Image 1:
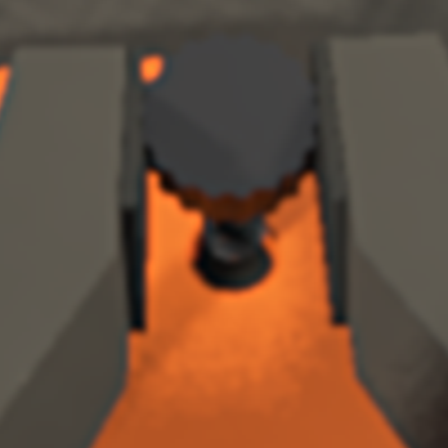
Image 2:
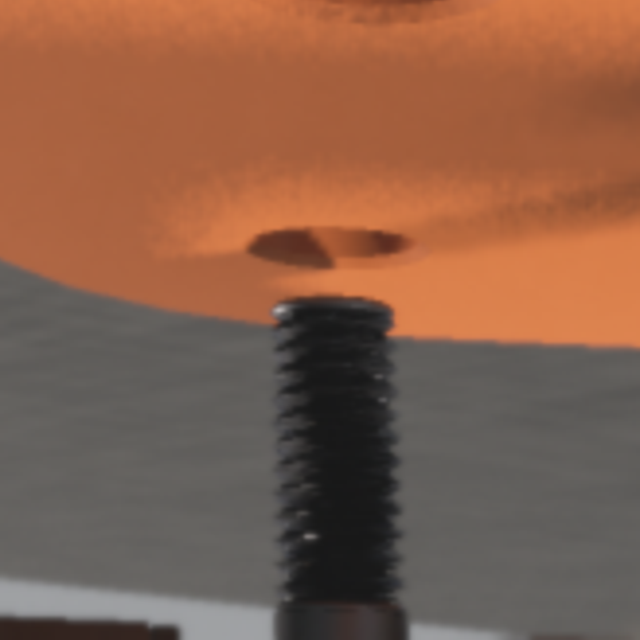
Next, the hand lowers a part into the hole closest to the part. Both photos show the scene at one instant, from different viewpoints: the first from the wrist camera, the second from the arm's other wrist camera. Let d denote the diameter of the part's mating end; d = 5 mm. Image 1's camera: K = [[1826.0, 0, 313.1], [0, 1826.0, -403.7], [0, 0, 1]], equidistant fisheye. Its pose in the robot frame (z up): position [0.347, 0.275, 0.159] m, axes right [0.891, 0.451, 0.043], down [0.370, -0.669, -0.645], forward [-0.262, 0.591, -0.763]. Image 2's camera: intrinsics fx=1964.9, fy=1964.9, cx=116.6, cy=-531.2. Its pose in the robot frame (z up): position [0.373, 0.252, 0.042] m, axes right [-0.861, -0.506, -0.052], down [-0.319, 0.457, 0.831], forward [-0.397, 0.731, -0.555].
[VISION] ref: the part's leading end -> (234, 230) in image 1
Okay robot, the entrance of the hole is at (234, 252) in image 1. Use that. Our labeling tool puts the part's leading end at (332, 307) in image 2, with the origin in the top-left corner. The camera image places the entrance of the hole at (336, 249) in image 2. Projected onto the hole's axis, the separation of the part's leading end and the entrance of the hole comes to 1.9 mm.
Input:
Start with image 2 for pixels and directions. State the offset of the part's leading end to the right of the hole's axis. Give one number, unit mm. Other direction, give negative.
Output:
0
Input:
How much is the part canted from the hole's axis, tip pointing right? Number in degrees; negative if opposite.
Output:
-1.1
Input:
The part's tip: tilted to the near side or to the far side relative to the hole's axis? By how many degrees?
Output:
0.1° to the near side
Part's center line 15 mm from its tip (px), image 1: (231, 156)
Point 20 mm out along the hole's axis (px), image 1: (235, 153)
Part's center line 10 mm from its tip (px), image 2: (340, 601)
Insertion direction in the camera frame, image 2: [0.05, -0.83, 0.55]
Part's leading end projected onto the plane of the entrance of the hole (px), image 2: (332, 255)
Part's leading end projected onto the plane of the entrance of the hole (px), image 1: (234, 238)
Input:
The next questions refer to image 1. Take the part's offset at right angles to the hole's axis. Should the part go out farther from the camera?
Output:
No
